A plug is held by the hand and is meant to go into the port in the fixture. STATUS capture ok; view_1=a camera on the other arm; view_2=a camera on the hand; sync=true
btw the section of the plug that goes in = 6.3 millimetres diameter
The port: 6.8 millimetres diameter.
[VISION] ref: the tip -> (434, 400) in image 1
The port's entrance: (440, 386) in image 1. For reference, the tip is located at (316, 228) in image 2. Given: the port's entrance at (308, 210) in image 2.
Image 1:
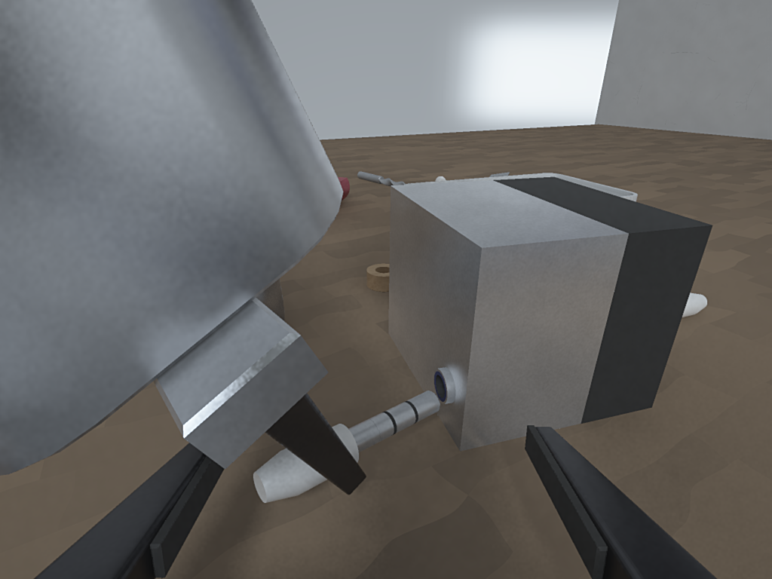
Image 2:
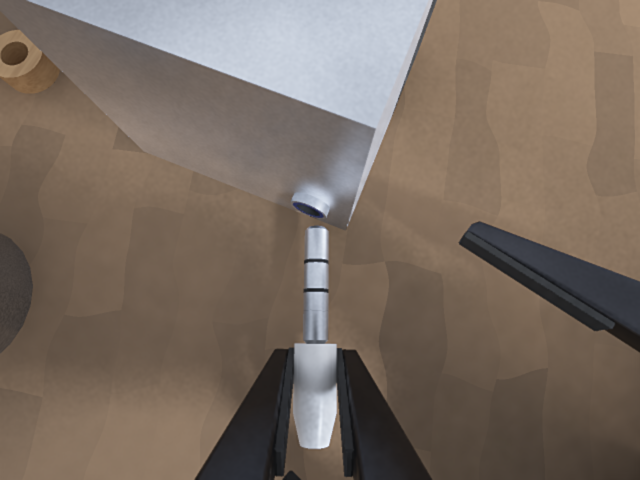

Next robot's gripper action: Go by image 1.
Swing the plug's back end 12 degrees toward the top of the picture and 18 degrees away from the viewer, pivoting on its tip. Shift the plug 3.5 mm toward the top of the picture and 2.0 mm away from the viewer. Then slide it straight in.
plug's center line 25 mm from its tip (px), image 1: (363, 435)
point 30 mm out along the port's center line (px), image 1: (339, 404)
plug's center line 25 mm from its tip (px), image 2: (315, 323)
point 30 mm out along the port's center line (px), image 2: (262, 316)
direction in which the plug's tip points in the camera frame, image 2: [0.01, -0.97, 0.26]
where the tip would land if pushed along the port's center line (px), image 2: (321, 216)
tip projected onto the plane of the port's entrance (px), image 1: (445, 398)
